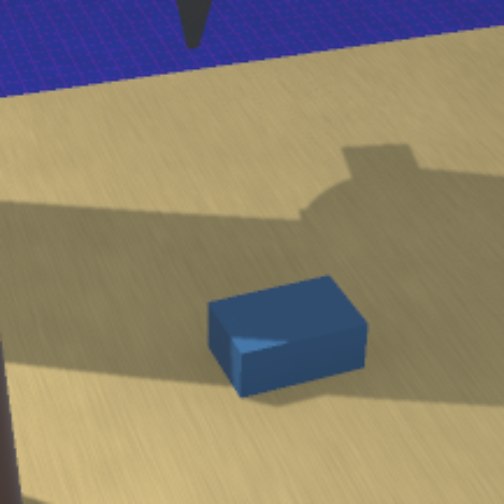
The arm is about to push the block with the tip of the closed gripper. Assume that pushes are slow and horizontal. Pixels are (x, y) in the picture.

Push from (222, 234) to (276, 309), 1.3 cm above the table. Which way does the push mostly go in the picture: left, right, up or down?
down

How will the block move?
It slides along with almost no turn.
